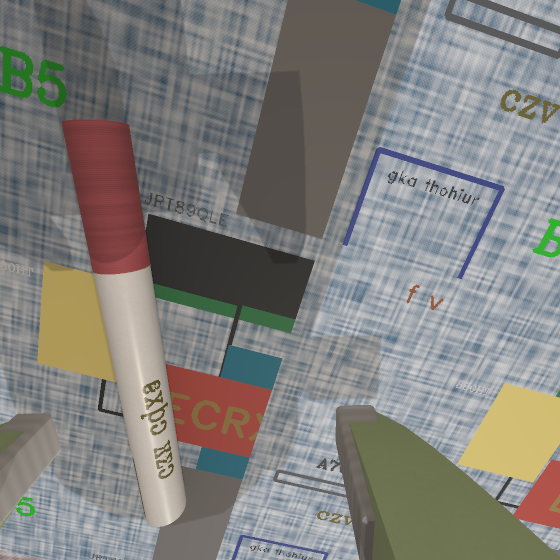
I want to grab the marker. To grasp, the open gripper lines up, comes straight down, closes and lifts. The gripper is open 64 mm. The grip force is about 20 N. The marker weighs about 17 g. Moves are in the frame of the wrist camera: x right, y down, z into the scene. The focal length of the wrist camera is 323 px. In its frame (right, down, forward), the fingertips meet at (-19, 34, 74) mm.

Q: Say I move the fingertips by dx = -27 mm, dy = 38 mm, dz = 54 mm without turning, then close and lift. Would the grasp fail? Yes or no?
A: No

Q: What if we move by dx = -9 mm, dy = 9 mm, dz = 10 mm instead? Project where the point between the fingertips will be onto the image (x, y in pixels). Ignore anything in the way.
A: (170, 446)

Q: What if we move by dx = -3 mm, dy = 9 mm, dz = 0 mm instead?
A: (180, 465)

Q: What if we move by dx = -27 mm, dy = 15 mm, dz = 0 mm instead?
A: (78, 493)

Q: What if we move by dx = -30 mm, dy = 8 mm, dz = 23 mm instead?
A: (116, 420)
